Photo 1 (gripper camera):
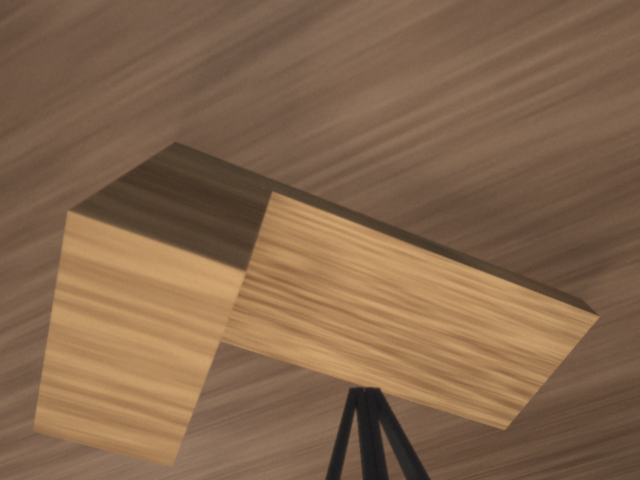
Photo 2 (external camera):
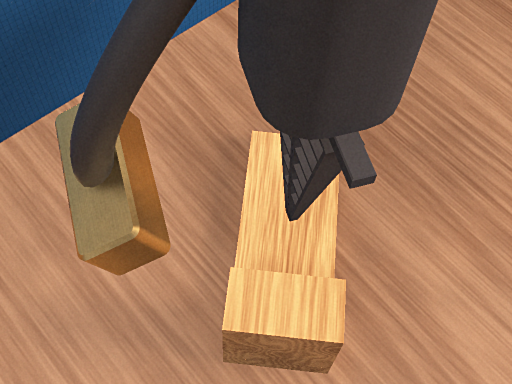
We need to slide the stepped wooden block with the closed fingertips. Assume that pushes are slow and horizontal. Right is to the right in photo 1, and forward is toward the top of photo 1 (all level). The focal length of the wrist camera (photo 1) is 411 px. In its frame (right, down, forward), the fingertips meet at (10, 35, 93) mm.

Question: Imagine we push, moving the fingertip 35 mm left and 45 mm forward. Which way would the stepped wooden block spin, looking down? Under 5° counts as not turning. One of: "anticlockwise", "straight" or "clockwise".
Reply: anticlockwise
